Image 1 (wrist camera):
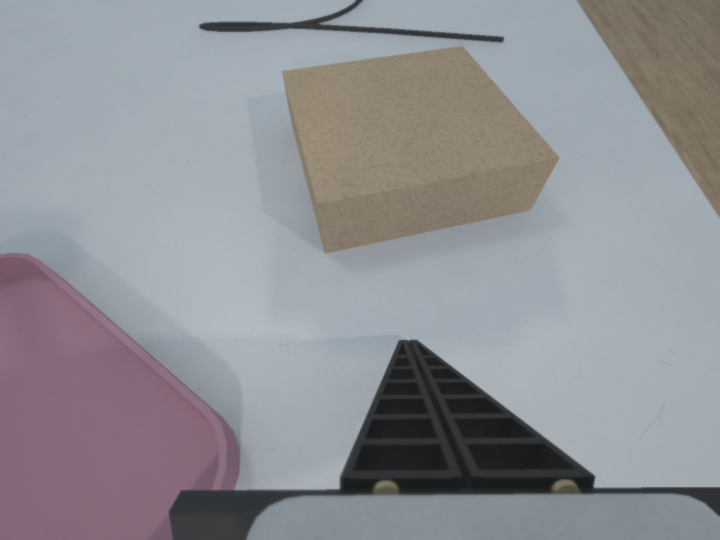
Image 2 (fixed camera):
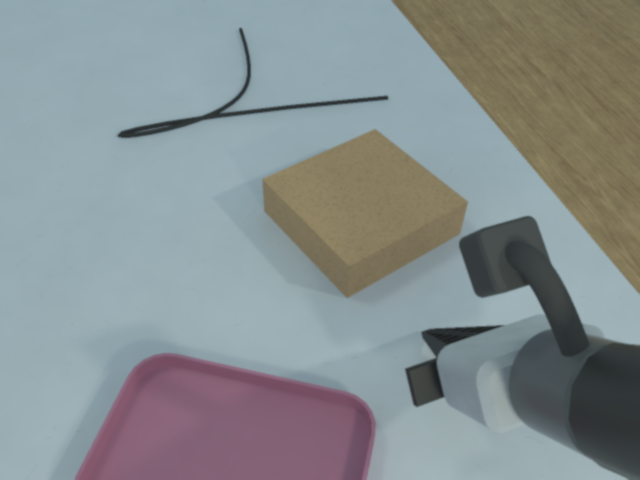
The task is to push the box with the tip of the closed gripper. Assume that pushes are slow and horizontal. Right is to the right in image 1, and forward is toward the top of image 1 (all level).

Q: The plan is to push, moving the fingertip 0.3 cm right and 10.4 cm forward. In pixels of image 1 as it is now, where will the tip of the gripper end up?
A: (400, 188)

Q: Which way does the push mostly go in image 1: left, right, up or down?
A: up

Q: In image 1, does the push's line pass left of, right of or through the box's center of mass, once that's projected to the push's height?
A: Through it

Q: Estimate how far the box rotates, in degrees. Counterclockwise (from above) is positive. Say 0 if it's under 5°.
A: 0
